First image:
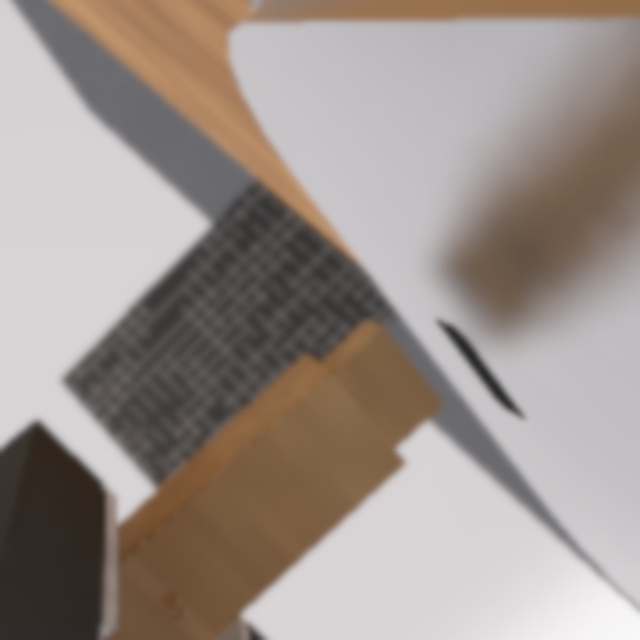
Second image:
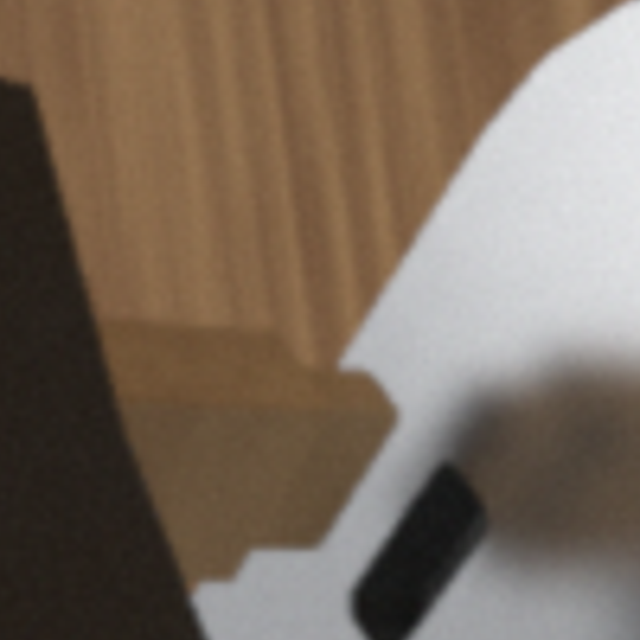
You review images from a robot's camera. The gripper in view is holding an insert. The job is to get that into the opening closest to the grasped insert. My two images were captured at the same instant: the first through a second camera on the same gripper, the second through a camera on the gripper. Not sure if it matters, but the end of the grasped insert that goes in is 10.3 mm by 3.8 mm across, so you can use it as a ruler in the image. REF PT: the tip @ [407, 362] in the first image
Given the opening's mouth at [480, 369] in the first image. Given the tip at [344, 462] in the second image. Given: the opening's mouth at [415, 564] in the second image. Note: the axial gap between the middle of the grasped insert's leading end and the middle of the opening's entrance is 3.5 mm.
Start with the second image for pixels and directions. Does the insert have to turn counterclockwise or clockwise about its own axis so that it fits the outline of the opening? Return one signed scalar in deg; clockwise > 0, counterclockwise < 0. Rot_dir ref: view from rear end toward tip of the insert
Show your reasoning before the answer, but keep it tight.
Across its tip, its midline runs from [304, 528] to [387, 392]
Matched to the opening, that would run from [302, 526] to [388, 394]
So it's rolled about 2° counterclockwise
So: 2
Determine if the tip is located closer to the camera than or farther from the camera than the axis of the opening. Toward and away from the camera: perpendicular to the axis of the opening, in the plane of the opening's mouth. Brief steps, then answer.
The second image: tip at [344, 462], opening at [415, 564]
The first image: tip at [407, 362], opening at [480, 369]
Let g be the gap along the axis, d the offset away from the second image's camera, and s the offset downward in the second image
s ≈ -5.4 mm
In the second image it looks 3.4 mm out along the axis: 0.75 g + 0.66 d + 0.02 s = 3.4
In the first image it looks 3.9 mm out along the axis: 0.98 g + 0.19 d - 0.04 s = 3.9
Solving: g = 3.5 mm, d = 1.3 mm
So: Farther
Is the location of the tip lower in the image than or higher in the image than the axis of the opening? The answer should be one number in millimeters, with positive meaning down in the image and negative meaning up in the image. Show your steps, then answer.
Tip at [344, 462], opening at [415, 564]
Gap along the axis ≈ 3.5 mm
Pushed straight in, it lands at [397, 462]
Its miss has a component of 101.4 px up in the image
Scale that way ≈ 18.71 px/mm
Offset = 101.4 / 18.71 = 5.4 mm
So: -5.4
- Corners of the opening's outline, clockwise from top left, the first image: [431, 315], [460, 329], [530, 423], [499, 406]
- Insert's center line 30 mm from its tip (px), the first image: [161, 585]
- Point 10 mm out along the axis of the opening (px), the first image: [392, 451]
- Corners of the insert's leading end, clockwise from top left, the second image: [371, 370], [404, 415], [319, 551], [289, 505]
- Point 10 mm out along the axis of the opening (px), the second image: [260, 565]
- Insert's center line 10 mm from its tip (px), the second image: [185, 456]
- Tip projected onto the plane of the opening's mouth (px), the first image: [437, 333]
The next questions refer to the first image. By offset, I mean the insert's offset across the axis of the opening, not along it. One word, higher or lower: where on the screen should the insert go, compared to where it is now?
lower
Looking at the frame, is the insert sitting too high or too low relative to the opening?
Too high
